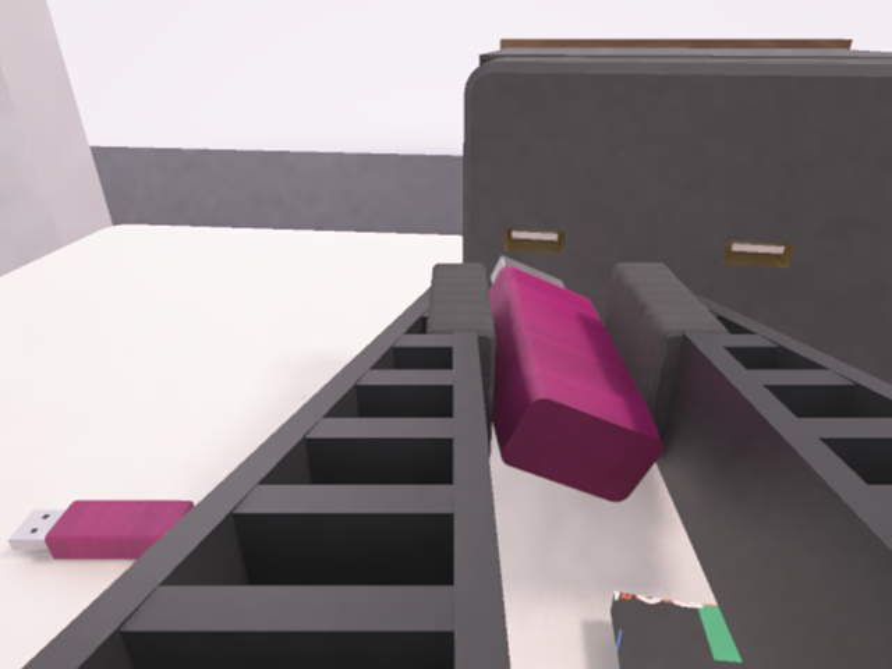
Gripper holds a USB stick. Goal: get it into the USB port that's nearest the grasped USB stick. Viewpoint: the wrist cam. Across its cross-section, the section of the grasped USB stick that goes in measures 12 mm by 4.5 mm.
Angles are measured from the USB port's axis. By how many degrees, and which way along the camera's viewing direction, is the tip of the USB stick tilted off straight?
2° away from the camera

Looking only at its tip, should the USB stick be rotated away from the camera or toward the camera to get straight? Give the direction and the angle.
Toward the camera, 2°

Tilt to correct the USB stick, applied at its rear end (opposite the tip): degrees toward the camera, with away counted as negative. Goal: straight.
-2°

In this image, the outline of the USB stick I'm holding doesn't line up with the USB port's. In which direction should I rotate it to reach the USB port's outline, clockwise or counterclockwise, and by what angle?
Counterclockwise, 24°.

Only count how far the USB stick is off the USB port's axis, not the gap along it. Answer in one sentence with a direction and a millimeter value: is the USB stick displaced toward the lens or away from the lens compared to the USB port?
It is displaced 1 mm toward the lens.

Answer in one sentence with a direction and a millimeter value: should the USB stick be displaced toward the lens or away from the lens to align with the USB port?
It should be displaced 1 mm away from the lens.

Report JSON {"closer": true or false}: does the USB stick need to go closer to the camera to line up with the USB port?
{"closer": false}

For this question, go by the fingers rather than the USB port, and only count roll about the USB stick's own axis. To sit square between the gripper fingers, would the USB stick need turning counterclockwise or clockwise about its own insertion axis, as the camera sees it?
Counterclockwise

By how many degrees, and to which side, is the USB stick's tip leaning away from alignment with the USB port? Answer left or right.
11 degrees, left
